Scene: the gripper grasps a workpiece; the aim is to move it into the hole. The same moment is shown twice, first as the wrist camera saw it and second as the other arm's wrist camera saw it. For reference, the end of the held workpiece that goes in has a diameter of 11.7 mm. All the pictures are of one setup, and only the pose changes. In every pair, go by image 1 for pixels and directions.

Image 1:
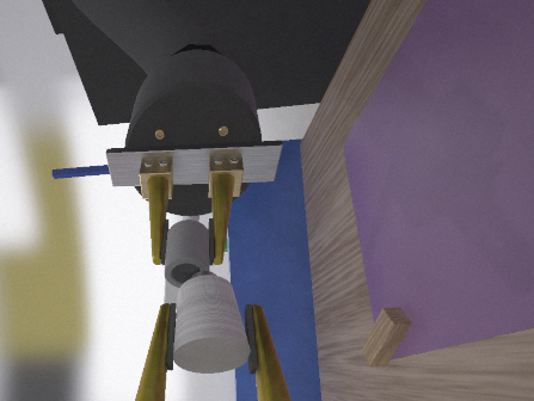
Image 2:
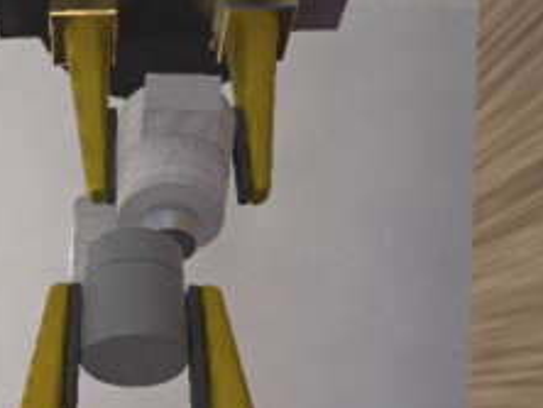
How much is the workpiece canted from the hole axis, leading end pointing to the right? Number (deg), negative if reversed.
-4
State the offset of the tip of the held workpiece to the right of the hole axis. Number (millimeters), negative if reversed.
7
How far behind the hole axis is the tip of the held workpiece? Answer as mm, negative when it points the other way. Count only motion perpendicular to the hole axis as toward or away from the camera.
-2
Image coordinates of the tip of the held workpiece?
[203, 280]

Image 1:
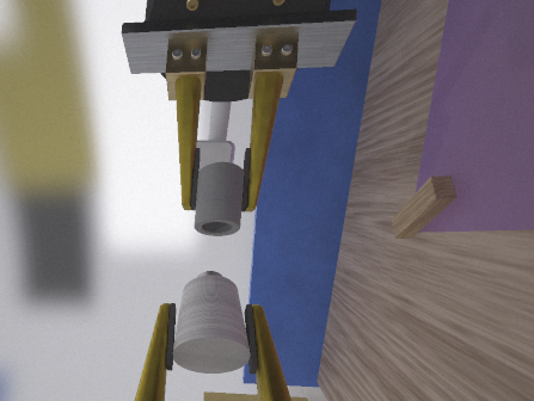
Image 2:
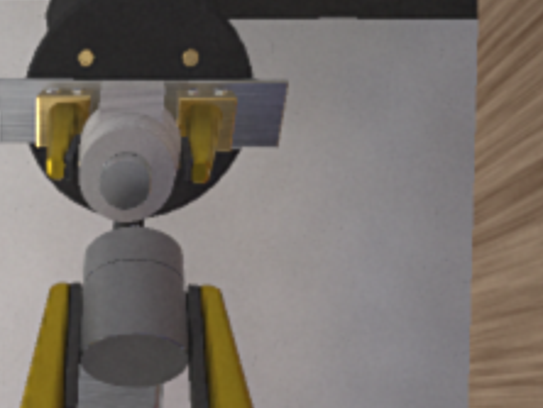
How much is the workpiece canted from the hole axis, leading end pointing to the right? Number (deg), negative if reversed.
-4
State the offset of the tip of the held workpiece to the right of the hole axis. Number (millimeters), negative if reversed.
-1
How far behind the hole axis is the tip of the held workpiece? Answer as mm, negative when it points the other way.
-3
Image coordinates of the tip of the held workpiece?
[209, 280]

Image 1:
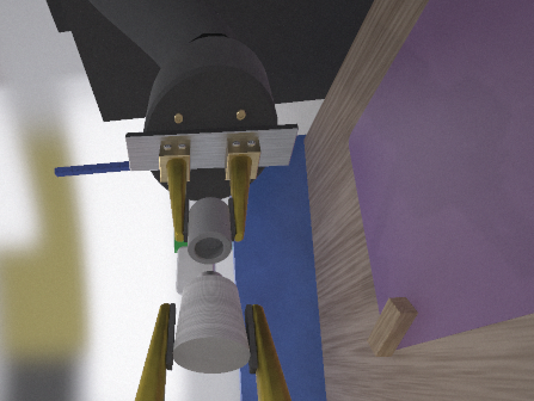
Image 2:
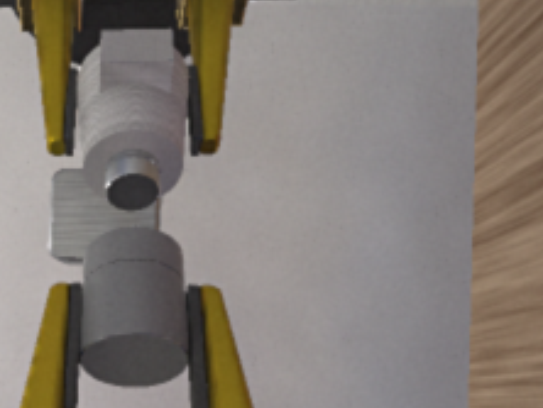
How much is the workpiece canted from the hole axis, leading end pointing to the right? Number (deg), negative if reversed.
0
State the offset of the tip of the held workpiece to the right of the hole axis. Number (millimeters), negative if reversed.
0
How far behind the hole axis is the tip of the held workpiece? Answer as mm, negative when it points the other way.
0
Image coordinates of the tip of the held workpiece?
[209, 280]

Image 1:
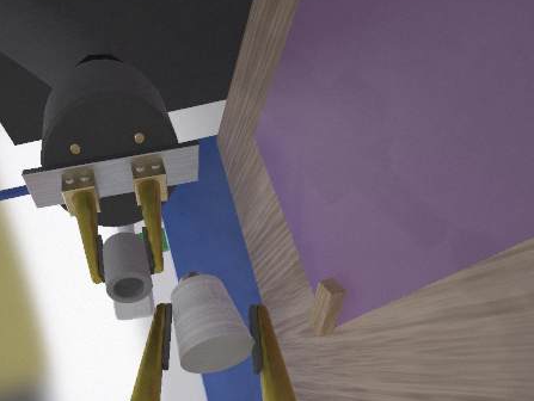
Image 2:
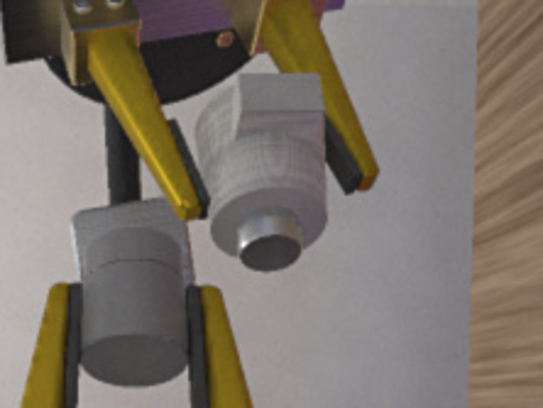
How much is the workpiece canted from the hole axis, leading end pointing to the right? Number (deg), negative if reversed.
-2
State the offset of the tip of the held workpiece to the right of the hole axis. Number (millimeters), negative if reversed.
26
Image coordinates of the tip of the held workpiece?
[192, 280]

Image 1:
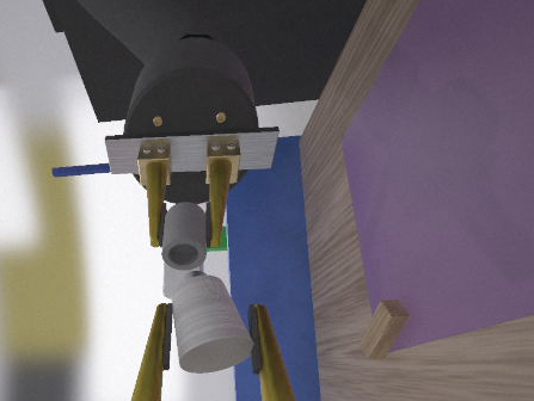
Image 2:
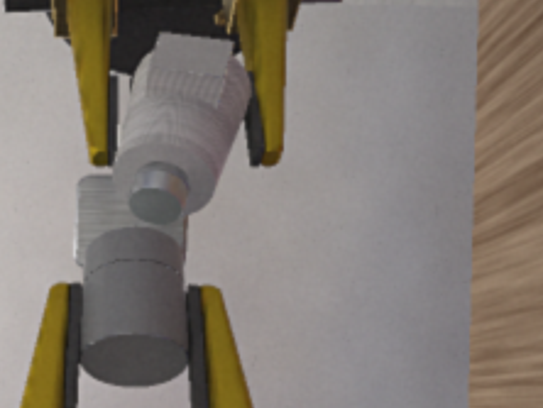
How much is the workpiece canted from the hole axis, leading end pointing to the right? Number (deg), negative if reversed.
-14
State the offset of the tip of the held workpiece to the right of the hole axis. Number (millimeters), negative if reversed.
5
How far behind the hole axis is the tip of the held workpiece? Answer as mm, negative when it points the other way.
1
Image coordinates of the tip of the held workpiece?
[193, 279]

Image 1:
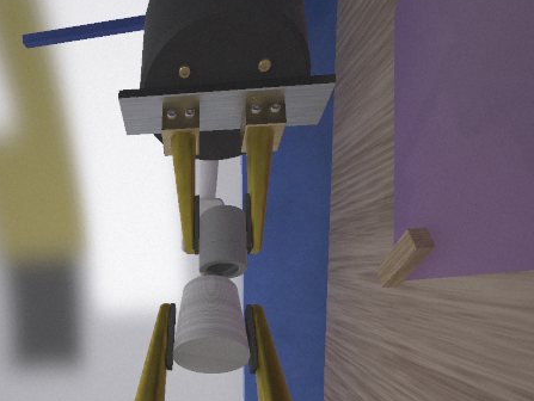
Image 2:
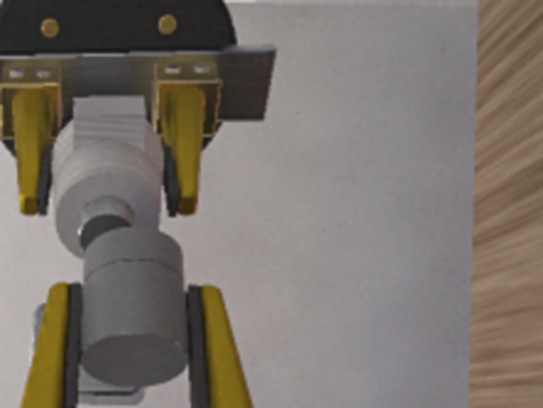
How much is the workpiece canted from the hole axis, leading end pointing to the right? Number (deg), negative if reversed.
-1
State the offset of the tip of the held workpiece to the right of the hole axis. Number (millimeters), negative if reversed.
-5
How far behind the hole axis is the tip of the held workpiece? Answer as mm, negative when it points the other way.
1
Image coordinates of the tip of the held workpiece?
[209, 280]
